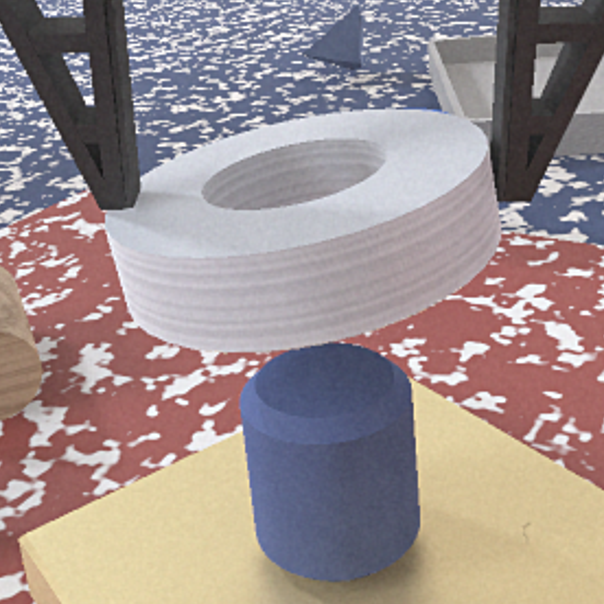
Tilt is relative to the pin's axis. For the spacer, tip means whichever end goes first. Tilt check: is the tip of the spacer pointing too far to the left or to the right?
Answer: right

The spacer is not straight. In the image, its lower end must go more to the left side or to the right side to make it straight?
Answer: left

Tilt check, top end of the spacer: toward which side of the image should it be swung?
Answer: Right

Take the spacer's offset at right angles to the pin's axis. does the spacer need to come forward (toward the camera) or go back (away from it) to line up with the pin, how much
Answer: forward, 5 mm
